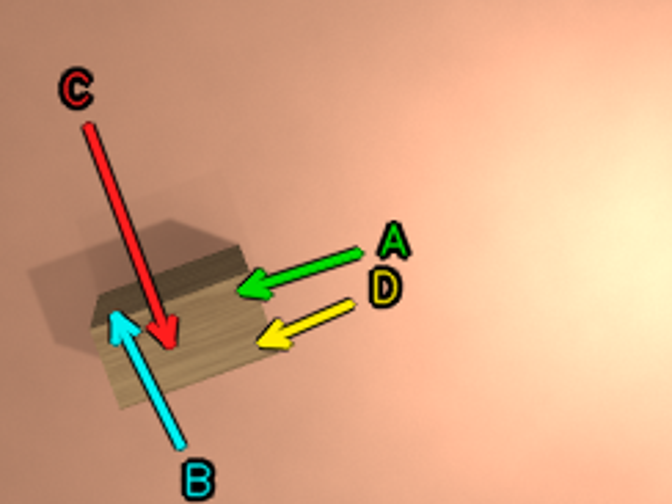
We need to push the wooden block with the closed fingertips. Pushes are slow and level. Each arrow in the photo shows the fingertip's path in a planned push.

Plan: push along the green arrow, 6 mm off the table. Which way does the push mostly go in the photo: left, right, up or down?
left

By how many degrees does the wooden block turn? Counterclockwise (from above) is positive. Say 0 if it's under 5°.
0
